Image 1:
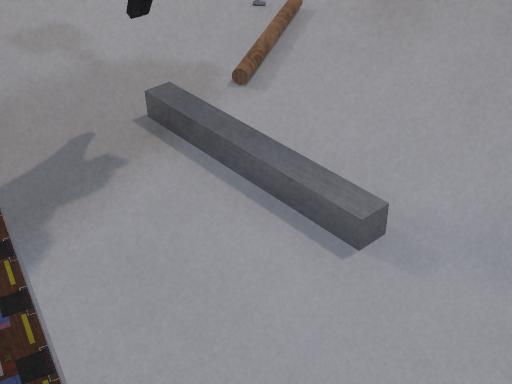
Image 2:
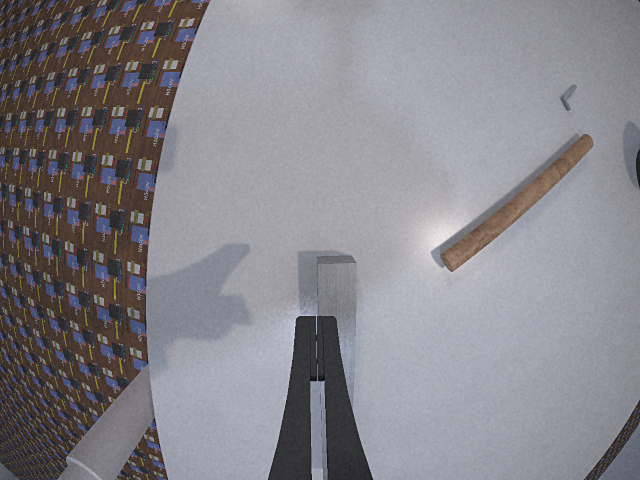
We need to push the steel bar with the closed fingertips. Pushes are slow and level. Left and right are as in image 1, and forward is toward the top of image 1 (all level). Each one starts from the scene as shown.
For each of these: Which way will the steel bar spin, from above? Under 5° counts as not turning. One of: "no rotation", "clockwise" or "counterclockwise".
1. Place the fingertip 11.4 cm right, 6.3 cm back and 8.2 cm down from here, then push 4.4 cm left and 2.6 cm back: clockwise
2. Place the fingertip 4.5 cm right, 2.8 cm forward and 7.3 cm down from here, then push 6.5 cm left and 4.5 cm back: counterclockwise
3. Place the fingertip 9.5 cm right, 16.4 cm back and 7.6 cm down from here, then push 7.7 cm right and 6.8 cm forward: counterclockwise
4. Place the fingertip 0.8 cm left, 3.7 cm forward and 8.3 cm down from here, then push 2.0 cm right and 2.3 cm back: no rotation
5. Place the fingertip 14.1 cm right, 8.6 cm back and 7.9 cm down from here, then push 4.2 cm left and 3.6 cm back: clockwise
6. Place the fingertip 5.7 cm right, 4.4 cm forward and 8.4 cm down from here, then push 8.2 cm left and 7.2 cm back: counterclockwise
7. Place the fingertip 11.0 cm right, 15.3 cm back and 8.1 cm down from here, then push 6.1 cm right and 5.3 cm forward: counterclockwise
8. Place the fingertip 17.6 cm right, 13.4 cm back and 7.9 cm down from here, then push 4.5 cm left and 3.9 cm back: clockwise
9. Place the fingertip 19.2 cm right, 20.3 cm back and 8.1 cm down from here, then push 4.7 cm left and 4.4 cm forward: no rotation
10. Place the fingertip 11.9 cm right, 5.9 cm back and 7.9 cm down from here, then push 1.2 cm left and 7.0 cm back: clockwise
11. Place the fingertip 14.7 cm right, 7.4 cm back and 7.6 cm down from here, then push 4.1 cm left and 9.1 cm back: clockwise
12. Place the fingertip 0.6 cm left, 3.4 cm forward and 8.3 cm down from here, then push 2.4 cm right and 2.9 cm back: no rotation
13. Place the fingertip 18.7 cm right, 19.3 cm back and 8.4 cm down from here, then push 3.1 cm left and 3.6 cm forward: no rotation
